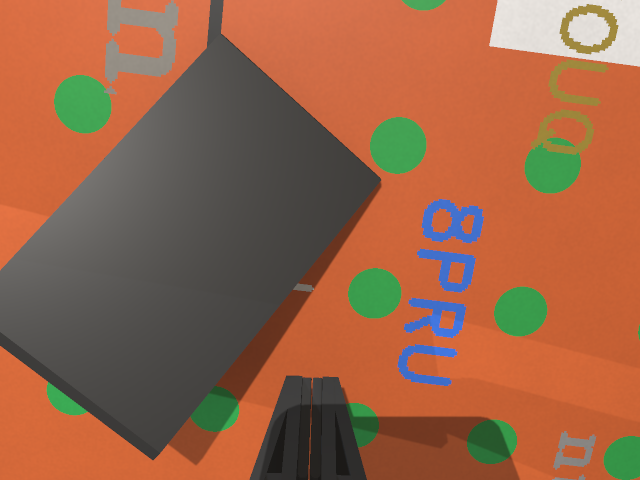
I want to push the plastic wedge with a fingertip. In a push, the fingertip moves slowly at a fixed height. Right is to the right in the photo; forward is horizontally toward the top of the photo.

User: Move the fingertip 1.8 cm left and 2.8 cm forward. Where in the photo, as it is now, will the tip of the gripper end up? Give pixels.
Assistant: (210, 255)

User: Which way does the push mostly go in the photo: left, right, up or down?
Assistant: up

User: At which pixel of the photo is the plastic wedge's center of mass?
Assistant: (166, 265)

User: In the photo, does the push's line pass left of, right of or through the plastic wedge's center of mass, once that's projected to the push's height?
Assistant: Right of it

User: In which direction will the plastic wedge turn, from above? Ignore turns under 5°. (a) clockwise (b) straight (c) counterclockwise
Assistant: c
